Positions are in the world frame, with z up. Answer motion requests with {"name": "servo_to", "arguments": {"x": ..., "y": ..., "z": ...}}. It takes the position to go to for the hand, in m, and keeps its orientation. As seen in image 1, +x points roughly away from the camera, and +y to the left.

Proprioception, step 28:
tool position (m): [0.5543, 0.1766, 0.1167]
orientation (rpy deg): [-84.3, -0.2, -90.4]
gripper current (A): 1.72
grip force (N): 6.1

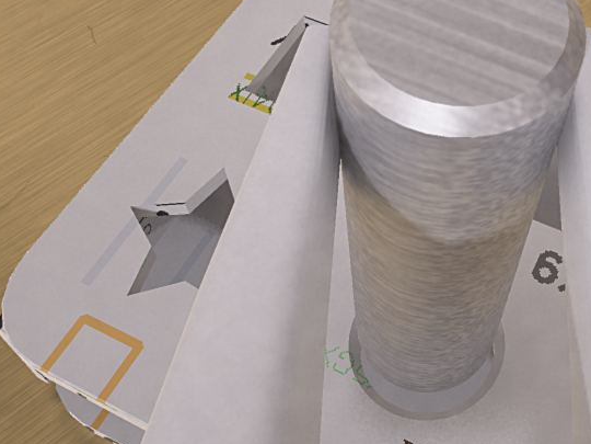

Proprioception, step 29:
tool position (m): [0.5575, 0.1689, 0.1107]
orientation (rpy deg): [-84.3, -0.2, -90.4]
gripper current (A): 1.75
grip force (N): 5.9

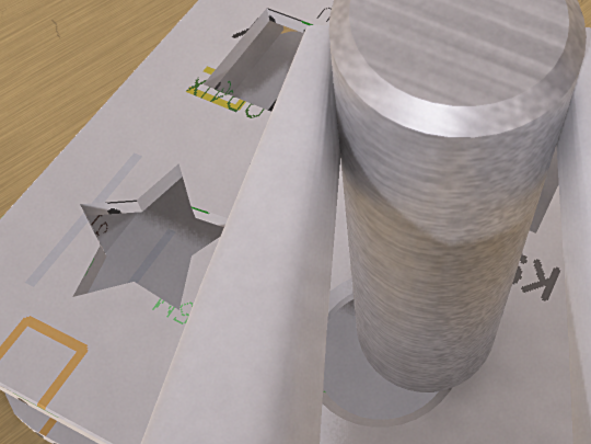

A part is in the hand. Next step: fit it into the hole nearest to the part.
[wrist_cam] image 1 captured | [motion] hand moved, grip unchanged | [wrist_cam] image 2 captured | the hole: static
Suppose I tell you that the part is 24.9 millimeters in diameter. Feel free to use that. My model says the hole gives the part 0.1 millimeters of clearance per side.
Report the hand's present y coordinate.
0.1689

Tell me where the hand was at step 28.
[0.5543, 0.1766, 0.1167]
